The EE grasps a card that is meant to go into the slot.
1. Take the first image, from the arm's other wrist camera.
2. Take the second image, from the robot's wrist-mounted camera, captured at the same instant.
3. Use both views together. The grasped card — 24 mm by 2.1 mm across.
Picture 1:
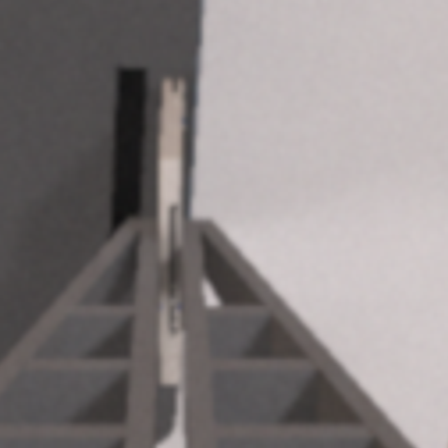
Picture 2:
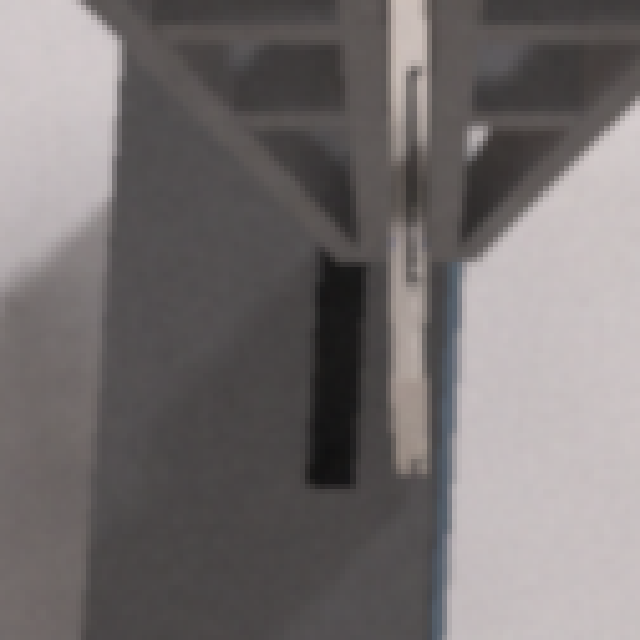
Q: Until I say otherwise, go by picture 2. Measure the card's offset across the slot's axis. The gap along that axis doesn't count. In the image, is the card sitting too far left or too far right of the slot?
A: Right

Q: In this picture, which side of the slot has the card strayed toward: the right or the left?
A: It has strayed toward the right.

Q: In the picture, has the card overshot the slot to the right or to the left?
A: It has overshot to the right.

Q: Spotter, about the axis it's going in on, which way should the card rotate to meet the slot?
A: Clockwise

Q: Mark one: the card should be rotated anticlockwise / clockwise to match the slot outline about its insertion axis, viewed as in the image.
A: clockwise

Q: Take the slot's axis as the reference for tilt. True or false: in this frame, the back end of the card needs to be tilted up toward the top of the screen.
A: False

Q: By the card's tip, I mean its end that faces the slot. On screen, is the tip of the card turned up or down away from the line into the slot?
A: down
